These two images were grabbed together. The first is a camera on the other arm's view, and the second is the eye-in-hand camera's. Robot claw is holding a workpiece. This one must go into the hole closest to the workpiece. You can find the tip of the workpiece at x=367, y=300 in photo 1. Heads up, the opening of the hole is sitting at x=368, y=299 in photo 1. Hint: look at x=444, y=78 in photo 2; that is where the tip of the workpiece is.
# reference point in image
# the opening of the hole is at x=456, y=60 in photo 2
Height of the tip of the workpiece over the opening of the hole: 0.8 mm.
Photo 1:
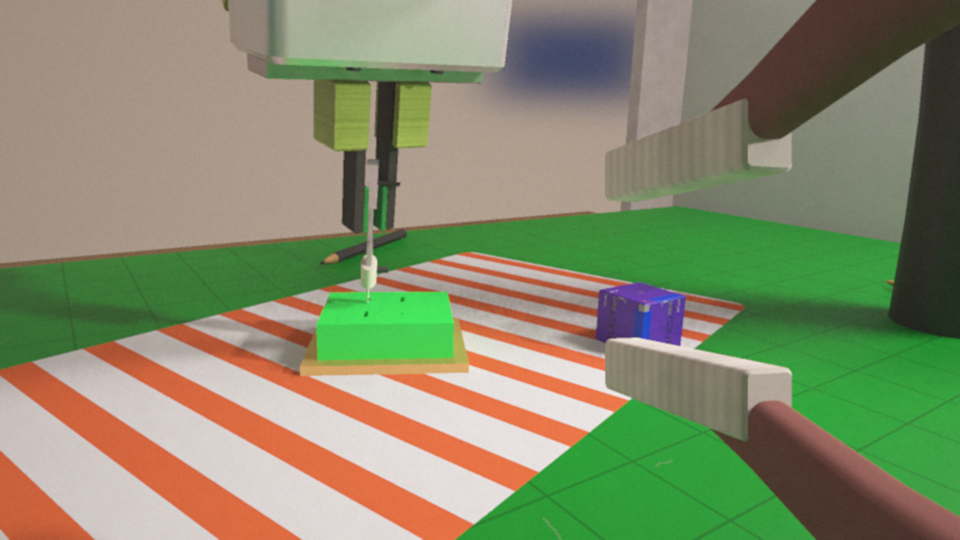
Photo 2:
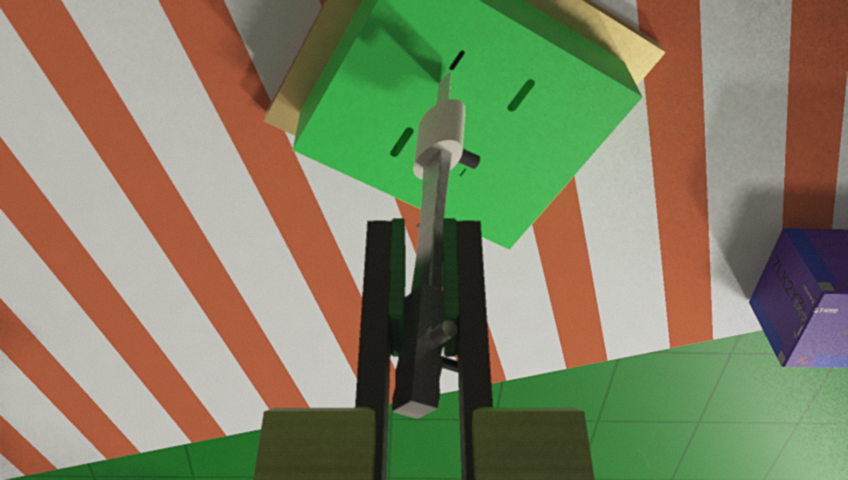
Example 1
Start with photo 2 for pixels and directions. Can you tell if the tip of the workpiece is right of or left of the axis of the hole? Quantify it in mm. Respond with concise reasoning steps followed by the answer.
Tip at x=444, y=78, hole at x=456, y=60
Gap along the axis ≈ 0.8 mm
Pushed straight in, it lands at x=444, y=76
Its miss has a component of 14.1 px left
Scale that way ≈ 5.22 px/mm
Offset = 14.1 / 5.22 = 2.7 mm
Answer: left, 2.7 mm
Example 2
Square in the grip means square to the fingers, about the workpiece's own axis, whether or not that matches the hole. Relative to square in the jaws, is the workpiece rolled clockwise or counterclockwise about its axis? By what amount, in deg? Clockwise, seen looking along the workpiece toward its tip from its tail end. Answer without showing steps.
clockwise, 30 degrees
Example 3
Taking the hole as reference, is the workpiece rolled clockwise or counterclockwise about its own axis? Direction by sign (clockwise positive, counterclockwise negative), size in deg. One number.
0
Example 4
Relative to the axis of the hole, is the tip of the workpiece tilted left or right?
right
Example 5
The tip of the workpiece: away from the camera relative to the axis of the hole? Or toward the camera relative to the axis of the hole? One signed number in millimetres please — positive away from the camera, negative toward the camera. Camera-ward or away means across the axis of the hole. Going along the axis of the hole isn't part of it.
+3.1
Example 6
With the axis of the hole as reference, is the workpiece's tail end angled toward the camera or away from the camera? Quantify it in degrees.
away, 17 degrees
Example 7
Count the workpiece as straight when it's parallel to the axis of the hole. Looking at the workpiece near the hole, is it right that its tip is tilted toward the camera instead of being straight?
Yes
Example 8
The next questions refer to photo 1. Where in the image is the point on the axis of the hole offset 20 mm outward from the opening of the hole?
x=368, y=256
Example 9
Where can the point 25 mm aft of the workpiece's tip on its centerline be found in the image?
x=369, y=252
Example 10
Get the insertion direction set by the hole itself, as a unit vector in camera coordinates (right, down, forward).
[-0.03, 0.97, 0.24]
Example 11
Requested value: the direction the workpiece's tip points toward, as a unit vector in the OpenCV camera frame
[-0.12, 0.84, 0.52]
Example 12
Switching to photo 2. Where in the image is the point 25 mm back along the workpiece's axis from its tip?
x=435, y=182
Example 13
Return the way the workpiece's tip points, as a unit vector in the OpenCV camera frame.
[0.08, -0.84, 0.54]
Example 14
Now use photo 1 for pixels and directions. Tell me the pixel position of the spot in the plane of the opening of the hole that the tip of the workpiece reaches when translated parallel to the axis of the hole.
x=367, y=302
